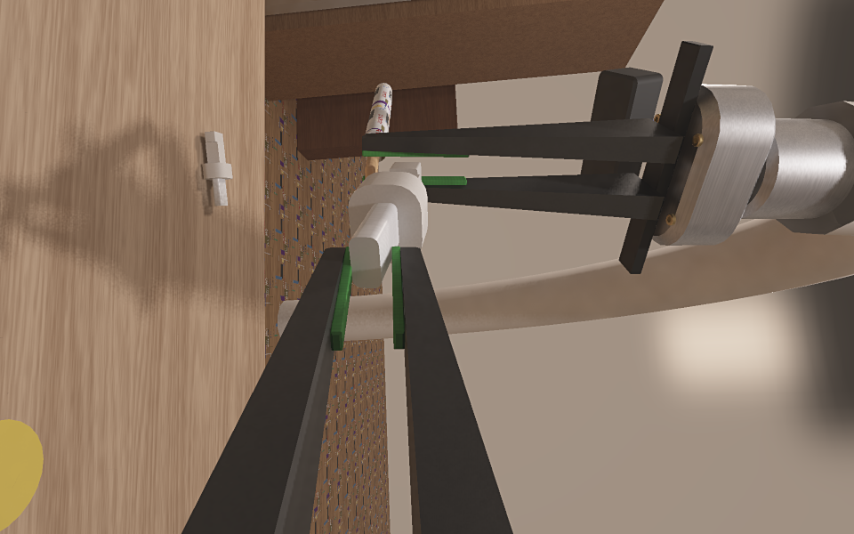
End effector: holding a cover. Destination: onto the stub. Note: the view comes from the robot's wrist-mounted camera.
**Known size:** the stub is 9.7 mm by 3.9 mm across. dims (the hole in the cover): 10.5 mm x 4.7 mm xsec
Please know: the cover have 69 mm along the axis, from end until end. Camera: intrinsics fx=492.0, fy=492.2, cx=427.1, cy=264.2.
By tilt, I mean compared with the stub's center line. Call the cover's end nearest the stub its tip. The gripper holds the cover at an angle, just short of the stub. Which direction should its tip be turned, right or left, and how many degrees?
Left, 10 degrees

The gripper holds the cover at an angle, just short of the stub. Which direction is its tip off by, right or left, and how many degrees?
Right, 10 degrees

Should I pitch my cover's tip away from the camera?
No.

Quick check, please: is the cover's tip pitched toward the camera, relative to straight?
No

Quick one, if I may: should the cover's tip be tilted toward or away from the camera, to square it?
Toward

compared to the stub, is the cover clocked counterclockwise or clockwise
counterclockwise

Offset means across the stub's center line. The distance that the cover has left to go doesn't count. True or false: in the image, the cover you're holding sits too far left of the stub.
False

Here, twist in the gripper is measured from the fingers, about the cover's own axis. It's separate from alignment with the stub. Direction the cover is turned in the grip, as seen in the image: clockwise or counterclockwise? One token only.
counterclockwise

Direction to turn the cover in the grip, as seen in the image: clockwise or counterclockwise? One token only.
clockwise
